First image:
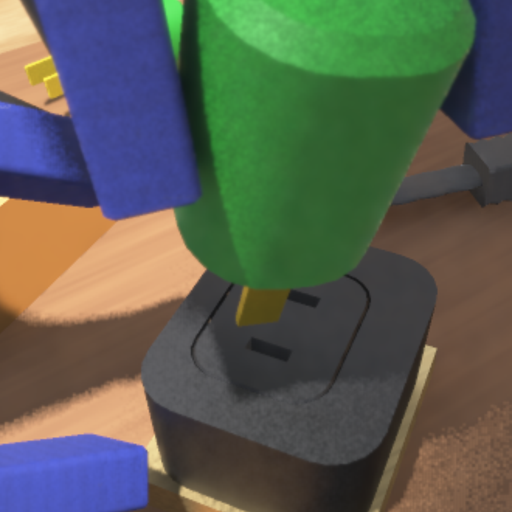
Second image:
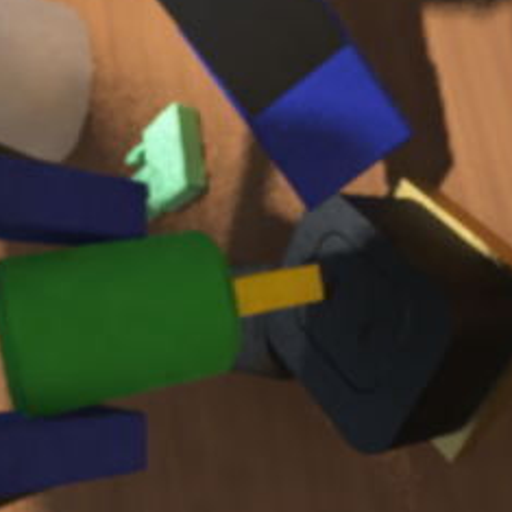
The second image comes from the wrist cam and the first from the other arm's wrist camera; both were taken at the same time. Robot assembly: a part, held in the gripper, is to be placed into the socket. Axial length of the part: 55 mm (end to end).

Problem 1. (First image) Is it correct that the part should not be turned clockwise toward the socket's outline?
No

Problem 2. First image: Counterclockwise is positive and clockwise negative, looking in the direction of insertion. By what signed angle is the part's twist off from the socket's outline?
+38.5°

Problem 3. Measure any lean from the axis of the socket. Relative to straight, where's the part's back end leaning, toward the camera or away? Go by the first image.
It's leaning toward the camera.

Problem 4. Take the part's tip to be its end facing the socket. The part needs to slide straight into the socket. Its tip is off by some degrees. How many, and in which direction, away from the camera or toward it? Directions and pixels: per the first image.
11.6 degrees, away from the camera.

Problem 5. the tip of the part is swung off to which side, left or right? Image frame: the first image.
left

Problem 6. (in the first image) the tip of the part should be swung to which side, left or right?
right

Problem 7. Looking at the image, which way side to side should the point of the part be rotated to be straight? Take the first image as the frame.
Right

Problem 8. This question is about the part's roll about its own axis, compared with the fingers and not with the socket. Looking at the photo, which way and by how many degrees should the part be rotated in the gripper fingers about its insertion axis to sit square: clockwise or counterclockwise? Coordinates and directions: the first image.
counterclockwise, 2.1°

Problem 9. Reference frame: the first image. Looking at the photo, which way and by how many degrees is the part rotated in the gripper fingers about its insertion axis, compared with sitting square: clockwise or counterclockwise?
clockwise, 2.1°

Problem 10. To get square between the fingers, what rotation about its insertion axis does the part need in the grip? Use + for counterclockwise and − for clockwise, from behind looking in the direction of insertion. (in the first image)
2.1°

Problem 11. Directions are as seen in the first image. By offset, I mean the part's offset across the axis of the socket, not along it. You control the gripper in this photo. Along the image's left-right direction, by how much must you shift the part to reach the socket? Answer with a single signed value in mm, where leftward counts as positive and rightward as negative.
-5.8 mm

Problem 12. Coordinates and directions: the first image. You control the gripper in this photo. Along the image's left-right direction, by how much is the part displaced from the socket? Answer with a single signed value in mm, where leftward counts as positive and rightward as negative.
+5.8 mm

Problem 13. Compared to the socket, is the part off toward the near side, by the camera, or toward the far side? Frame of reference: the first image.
Toward the near side, 1.5 mm.
